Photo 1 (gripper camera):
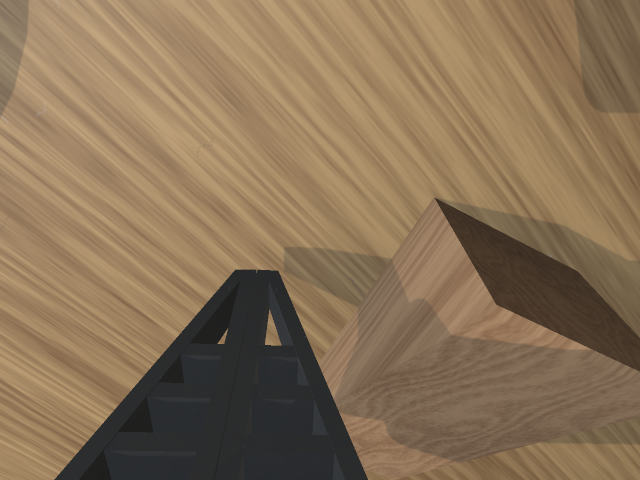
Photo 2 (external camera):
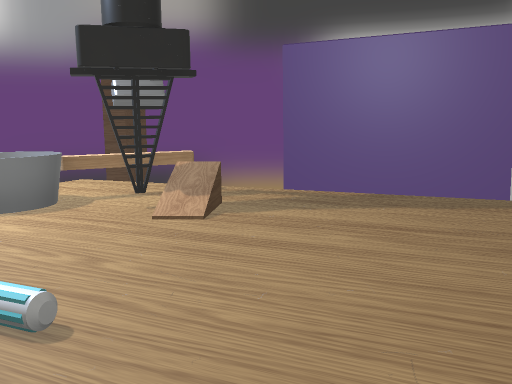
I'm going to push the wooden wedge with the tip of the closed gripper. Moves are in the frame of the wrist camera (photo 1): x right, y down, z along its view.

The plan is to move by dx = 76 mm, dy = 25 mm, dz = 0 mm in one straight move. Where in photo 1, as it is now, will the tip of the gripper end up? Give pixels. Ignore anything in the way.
[607, 399]

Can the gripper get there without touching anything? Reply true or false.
false

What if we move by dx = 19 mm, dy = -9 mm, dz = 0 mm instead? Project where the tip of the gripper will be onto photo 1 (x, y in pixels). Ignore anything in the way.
[342, 239]

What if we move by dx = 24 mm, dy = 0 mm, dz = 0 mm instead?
[367, 283]

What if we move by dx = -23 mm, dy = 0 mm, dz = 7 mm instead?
[162, 280]
